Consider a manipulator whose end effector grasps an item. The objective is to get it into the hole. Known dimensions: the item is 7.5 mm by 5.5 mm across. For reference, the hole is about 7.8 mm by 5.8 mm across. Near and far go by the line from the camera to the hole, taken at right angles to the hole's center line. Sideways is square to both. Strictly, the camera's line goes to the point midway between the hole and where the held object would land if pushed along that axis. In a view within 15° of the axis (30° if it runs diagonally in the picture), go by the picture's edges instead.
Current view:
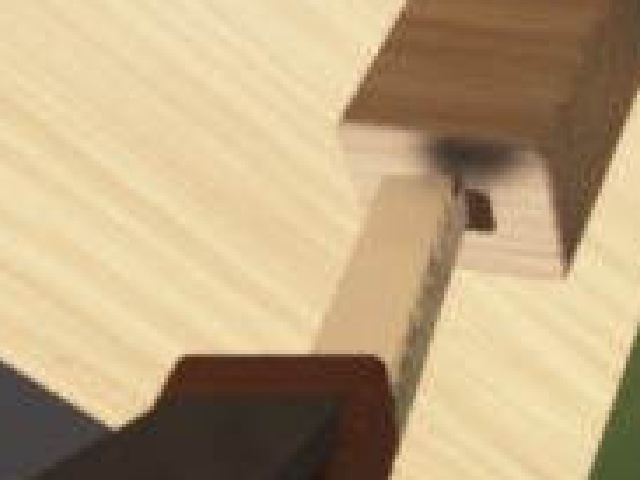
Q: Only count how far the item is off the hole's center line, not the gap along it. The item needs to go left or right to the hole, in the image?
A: Right
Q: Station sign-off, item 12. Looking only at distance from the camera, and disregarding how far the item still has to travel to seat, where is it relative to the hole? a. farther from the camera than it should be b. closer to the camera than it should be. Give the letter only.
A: b
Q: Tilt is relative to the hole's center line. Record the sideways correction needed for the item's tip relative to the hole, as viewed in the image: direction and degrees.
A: Right, 3.4°
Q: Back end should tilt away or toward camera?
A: away
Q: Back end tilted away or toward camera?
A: toward
